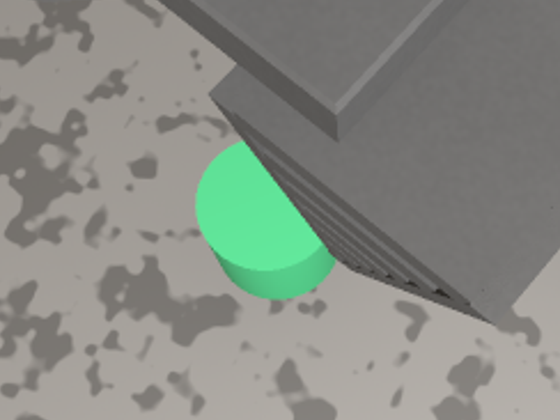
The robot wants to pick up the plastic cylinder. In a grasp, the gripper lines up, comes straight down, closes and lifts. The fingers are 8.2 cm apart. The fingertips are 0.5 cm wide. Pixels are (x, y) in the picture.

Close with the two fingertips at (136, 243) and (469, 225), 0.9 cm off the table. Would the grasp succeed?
Yes
